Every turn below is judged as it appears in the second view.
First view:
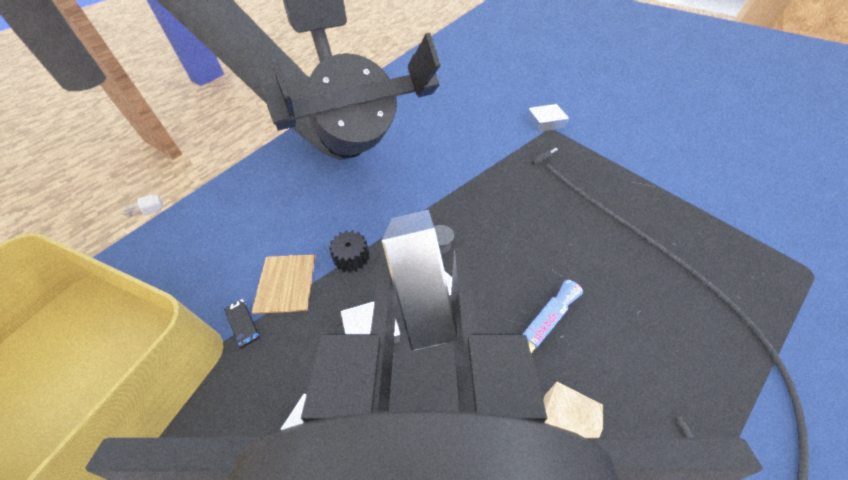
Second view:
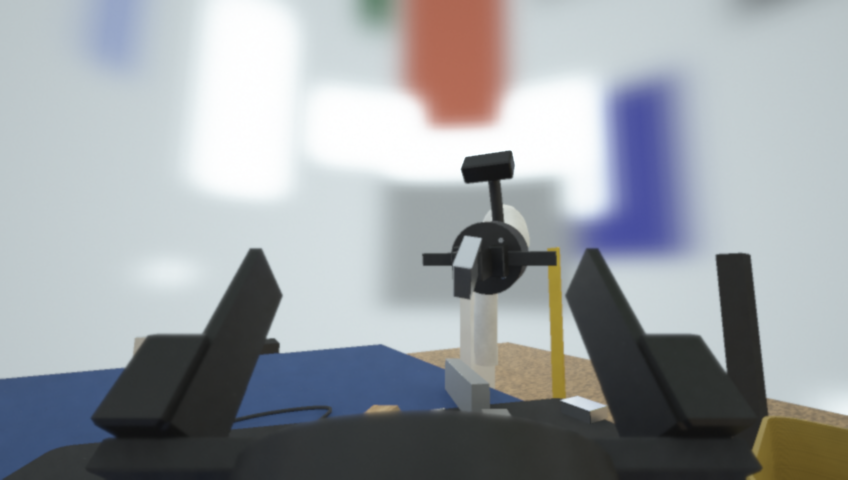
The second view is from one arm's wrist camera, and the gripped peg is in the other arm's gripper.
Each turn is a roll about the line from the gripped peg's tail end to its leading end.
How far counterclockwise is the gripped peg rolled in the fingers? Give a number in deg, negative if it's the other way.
-13
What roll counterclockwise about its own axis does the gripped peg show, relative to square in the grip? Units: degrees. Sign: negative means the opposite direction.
-13
